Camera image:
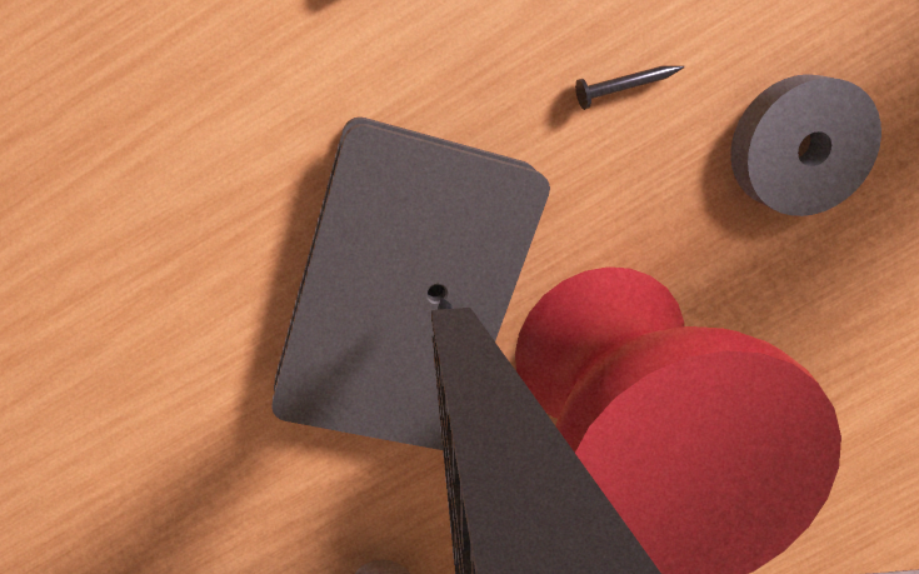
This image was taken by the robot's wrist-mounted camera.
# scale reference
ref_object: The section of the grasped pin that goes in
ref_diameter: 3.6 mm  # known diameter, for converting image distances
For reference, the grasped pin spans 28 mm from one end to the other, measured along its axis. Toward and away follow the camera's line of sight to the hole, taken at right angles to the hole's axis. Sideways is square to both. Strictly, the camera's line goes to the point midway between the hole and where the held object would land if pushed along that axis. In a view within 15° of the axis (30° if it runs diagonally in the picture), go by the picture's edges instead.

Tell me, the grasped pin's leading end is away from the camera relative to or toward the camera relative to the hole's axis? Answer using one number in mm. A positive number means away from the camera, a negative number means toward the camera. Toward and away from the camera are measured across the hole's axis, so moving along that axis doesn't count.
-5.3
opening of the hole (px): (436, 293)
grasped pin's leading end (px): (442, 298)
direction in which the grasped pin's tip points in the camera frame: [-0.06, -0.33, 0.94]
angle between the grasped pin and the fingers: 0 deg
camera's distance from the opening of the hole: 18.9 cm
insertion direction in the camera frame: [-0.11, -0.32, 0.94]
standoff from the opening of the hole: 14.7 mm
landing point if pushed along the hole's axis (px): (432, 275)
